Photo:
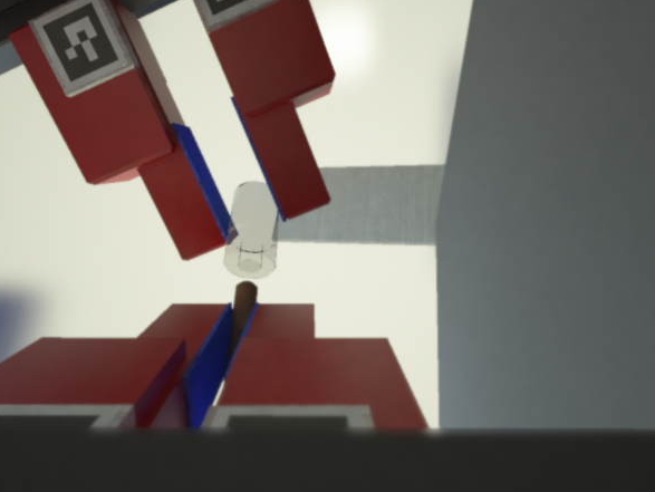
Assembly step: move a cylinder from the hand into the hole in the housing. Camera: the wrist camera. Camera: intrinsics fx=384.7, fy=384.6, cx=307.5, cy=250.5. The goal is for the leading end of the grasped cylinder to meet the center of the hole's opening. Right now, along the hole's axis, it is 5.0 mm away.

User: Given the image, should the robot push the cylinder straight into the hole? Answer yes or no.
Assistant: Yes. It's lined up and straight, so guide it straight in.
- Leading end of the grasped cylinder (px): (247, 284)
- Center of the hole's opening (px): (249, 266)
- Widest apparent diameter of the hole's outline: 23 px
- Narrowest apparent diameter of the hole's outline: 12 px
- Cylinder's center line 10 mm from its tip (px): (243, 323)
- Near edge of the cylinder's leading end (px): (247, 280)
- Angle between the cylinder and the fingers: 44°
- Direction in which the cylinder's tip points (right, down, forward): [0.00, -0.82, 0.57]
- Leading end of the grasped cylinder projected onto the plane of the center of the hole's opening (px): (249, 266)
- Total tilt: 0°
